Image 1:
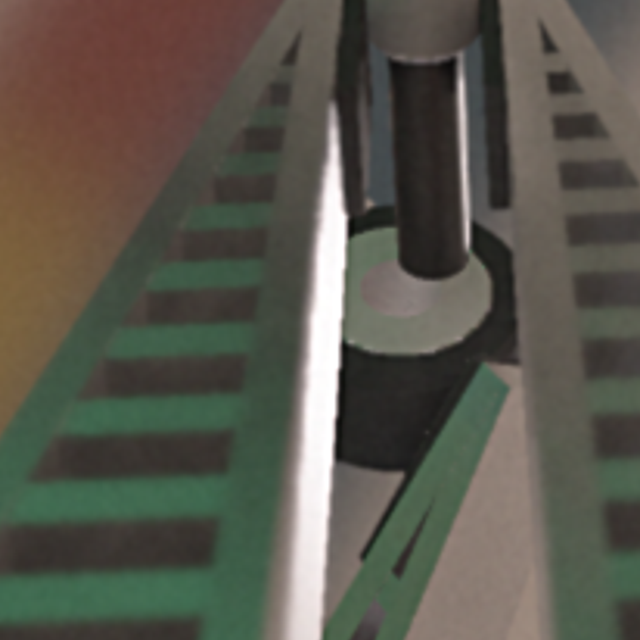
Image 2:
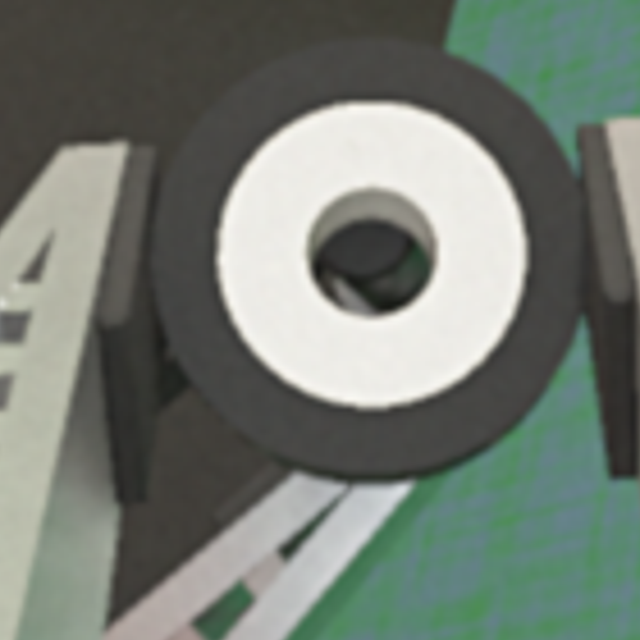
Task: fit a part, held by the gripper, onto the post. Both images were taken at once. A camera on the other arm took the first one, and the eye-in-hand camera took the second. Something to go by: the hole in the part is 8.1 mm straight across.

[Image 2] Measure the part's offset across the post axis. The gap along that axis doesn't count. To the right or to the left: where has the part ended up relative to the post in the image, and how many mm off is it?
To the right, 1 mm
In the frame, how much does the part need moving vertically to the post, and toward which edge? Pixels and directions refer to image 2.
4 mm, toward the top edge
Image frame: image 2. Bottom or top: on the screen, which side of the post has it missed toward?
bottom
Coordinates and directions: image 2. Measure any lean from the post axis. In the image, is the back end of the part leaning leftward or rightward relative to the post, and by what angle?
Rightward, 7°
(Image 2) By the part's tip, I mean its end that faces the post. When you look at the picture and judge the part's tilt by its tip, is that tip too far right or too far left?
The tip is too far left.
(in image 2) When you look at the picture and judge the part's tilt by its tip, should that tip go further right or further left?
The tip should go further right.
